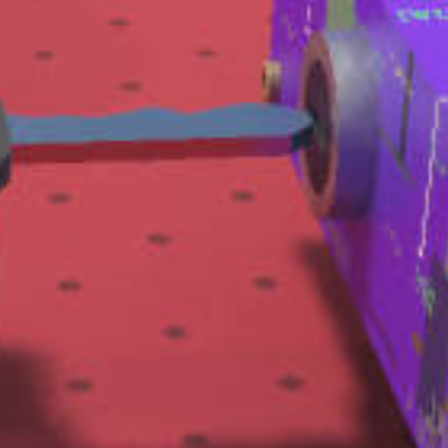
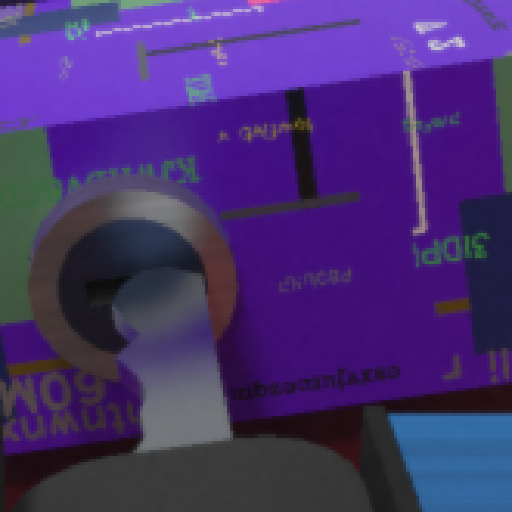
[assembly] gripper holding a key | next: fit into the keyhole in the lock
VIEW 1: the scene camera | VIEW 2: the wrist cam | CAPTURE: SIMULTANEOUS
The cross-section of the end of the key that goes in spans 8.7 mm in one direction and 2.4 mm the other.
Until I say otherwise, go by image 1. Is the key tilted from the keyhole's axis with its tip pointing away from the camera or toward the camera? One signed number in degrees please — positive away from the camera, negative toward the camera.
1

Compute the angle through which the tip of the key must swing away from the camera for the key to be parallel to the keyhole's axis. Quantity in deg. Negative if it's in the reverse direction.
-1

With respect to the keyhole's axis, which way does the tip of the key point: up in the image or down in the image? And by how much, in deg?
0°

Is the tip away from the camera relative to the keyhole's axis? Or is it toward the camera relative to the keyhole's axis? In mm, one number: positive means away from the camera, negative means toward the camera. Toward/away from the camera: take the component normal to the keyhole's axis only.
-3

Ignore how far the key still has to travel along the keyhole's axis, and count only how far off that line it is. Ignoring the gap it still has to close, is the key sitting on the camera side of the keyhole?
Yes

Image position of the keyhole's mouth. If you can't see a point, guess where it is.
[317, 126]

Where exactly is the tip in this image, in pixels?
[310, 127]

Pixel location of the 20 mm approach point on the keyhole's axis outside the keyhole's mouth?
[134, 134]

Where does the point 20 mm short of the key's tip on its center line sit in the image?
[125, 133]

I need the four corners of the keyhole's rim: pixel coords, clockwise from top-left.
[310, 98], [326, 133], [324, 155], [308, 120]

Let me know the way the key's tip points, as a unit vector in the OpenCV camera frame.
[1.00, -0.04, 0.04]

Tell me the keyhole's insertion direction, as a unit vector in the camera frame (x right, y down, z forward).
[1.00, -0.04, 0.03]

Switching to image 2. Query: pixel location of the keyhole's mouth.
[132, 288]

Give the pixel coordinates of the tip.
[156, 279]

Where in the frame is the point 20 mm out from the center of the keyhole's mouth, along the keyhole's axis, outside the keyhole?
[139, 392]

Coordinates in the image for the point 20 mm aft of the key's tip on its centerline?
[168, 382]

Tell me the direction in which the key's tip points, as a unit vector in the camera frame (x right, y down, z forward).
[0.00, -0.26, 0.97]

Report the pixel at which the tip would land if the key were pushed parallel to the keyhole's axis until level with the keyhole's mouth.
[156, 273]

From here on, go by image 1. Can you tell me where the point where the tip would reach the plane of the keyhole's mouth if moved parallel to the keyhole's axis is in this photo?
[322, 126]

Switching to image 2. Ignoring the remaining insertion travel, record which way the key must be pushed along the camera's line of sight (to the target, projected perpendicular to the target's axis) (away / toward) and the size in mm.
Away, 1 mm

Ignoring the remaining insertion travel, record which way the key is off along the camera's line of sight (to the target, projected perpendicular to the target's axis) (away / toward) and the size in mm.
Toward, 1 mm
